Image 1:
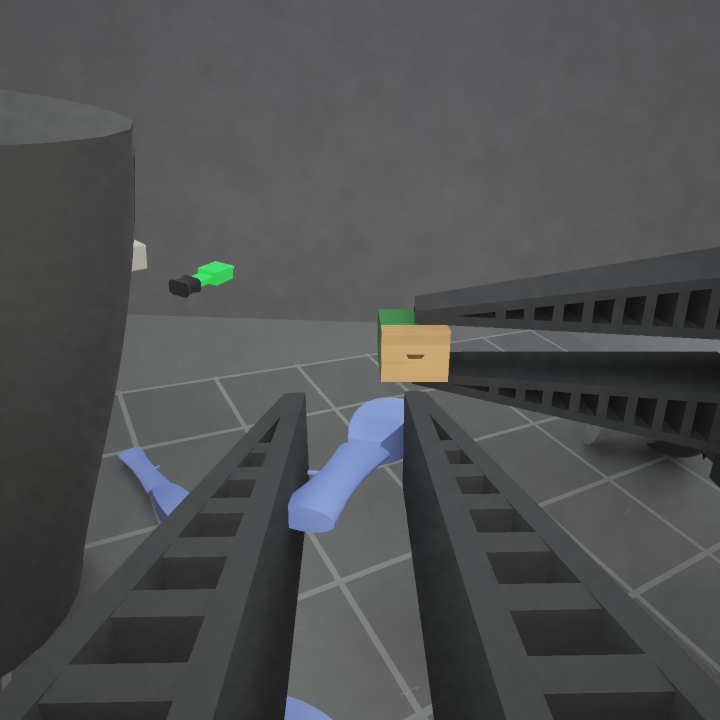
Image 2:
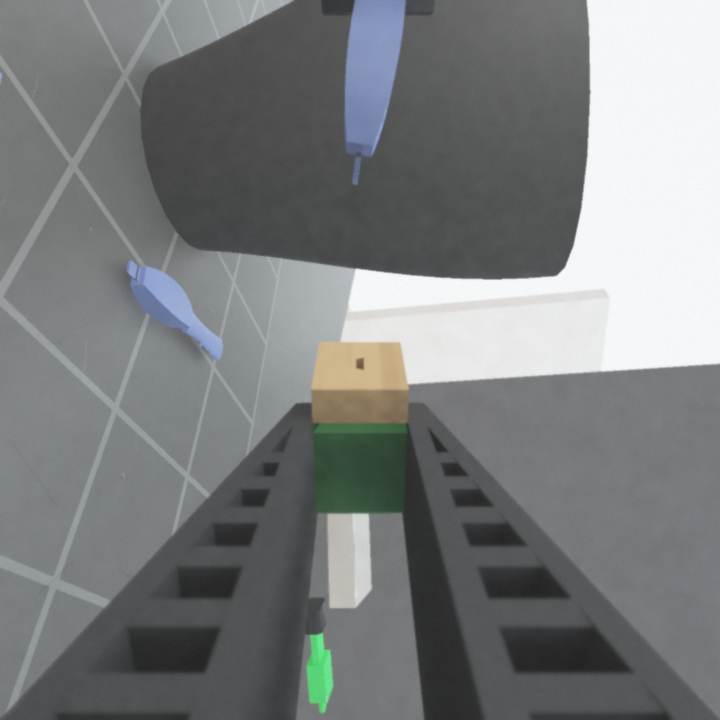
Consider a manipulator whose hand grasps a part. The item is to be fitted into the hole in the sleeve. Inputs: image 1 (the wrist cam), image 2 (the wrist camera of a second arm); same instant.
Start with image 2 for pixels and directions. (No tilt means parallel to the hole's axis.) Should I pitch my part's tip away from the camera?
Yes.

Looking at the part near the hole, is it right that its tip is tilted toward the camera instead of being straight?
Yes
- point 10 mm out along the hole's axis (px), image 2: [360, 303]
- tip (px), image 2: [354, 181]

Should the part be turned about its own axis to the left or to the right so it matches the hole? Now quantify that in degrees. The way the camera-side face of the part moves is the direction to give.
left, 1°
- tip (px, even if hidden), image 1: [410, 402]
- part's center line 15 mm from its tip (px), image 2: [370, 74]
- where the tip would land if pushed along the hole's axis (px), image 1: [399, 359]
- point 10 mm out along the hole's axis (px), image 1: [420, 370]

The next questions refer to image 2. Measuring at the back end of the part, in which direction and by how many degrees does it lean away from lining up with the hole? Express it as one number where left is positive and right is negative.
-9°

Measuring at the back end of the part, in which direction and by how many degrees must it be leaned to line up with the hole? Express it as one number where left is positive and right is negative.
+9°
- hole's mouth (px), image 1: [415, 356]

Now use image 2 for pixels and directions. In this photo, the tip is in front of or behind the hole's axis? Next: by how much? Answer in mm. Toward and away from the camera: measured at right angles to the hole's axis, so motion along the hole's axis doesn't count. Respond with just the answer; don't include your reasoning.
behind, 4 mm
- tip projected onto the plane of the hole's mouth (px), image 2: [355, 353]

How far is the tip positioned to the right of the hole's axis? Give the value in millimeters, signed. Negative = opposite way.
-1

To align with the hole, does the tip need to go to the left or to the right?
right
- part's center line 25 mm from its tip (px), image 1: [375, 439]
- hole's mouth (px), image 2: [360, 363]
